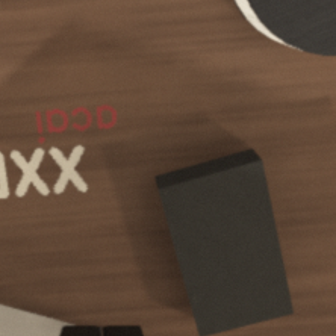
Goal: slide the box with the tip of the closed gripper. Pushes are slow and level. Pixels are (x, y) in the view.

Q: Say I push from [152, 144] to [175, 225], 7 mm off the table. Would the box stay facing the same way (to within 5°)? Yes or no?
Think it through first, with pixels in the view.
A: In the view, it goes mostly down.
The center of mass is at [225, 245].
The push's line passes left of the center of mass.
Pushing down, left of the center of mass, turns it counterclockwise.
Answer: No
